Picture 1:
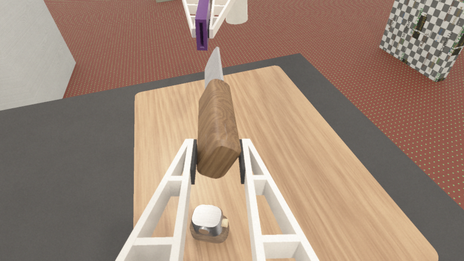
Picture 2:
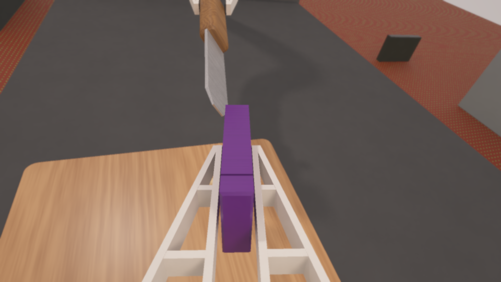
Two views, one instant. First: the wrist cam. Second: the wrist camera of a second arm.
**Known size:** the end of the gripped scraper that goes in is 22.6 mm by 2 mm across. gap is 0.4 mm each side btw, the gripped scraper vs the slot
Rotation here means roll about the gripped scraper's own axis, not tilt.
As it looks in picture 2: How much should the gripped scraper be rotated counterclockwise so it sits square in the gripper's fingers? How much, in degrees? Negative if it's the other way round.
-27.9
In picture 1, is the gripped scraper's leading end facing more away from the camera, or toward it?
away
